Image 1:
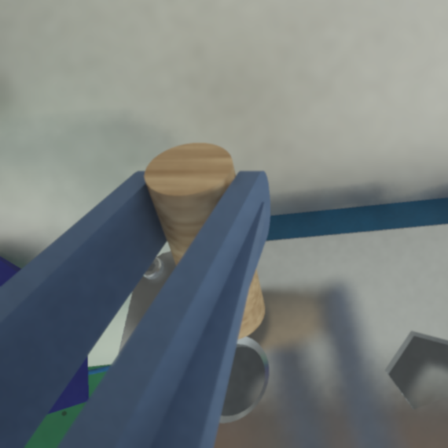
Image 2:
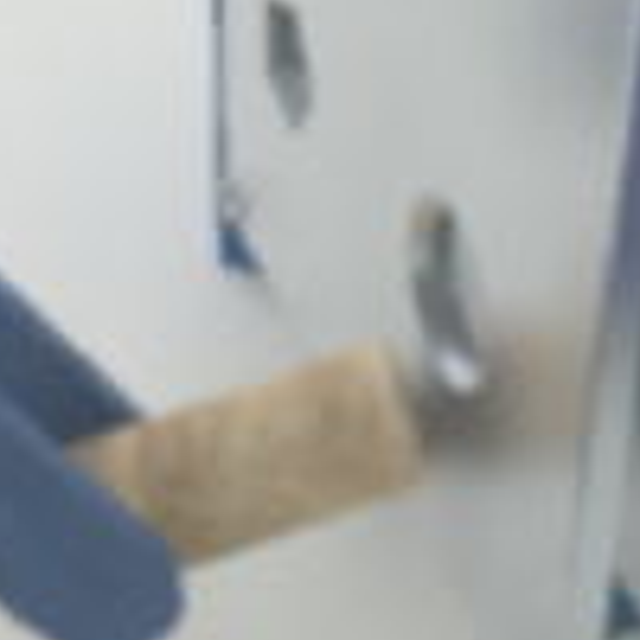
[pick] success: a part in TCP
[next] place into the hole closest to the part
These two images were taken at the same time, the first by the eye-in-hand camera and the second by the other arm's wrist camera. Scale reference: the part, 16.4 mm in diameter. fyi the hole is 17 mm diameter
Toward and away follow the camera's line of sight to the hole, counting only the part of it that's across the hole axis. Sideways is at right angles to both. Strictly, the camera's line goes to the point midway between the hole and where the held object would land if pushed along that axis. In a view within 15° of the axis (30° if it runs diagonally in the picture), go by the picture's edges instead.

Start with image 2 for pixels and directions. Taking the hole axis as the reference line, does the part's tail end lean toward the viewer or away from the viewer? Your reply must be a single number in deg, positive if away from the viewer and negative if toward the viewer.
21

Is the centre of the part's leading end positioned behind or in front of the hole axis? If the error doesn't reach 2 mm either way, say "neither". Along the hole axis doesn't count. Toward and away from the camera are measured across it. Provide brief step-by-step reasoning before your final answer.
Image 2: leading end at (409, 409), hole at (445, 292)
Image 1: leading end at (231, 313), hole at (228, 377)
Let g be the gap along the axis, d the offset away from image 2's camera, and s the offset downward in image 2
s ≈ 11.1 mm
In image 2 it looks 6.3 mm out along the axis: 0.94 g + 0.34 d - 0.01 s = 6.3
In image 1 it looks -13.6 mm across the axis (down is positive): -0.9 d - 0.43 s = -13.6
Solving: g = 3.3 mm, d = 9.8 mm
=> behind

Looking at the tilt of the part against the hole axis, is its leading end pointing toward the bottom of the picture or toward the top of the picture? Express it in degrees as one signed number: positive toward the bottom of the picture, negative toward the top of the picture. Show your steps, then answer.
Leading end at (409, 409)
30 mm back along its center line: (140, 505)
If it were straight, that would be at (131, 473)
The difference has a component of 36.8 px toward the bottom of the picture
At about 9.74 px/mm, that's 36.8 / 9.74 = 3.8 mm
Its tail end leans asin(3.8 / 30) = 7° that way, so its leading end points toward the top of the picture
=> -7

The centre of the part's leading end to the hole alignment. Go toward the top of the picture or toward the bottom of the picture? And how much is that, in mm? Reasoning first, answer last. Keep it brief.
Leading end at (409, 409), hole at (445, 292)
Gap along the axis ≈ 3.2 mm
Pushed straight in, it lands at (438, 403)
Its miss has a component of 106.5 px toward the bottom of the picture
Scale that way ≈ 9.63 px/mm
Offset = 106.5 / 9.63 = 11.1 mm
=> 11.1 mm up
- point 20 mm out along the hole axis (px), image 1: (186, 357)
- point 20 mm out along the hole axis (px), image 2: (258, 331)
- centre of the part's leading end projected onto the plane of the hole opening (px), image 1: (237, 317)
